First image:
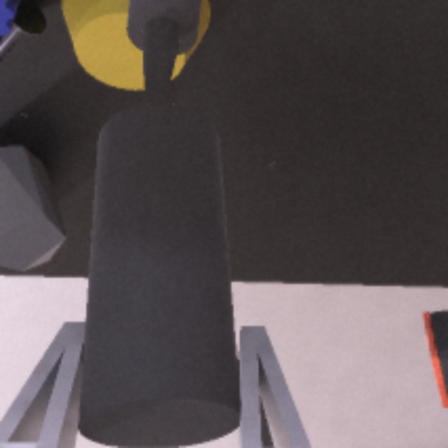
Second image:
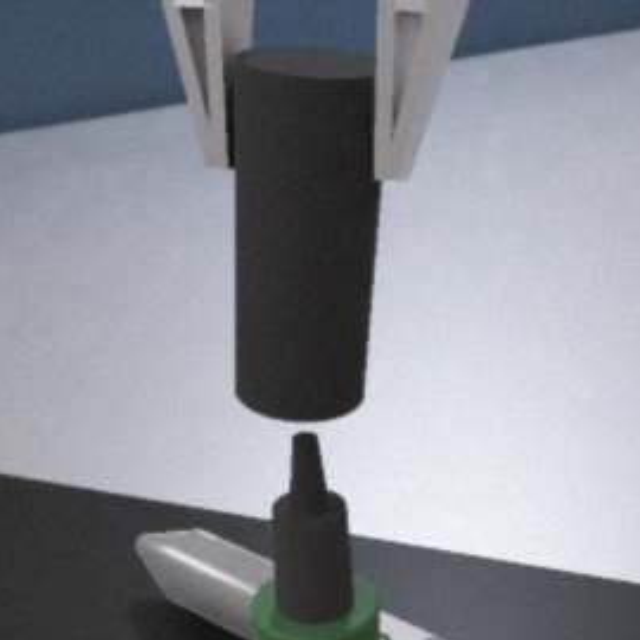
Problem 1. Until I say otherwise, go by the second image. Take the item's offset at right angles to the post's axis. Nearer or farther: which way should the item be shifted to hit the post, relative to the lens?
Farther
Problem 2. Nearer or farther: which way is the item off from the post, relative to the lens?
Nearer
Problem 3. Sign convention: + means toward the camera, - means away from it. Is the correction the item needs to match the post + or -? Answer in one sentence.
The correction is -.
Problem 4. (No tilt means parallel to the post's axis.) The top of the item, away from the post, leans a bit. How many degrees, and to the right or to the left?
6° to the right
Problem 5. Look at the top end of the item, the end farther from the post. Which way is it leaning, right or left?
Right
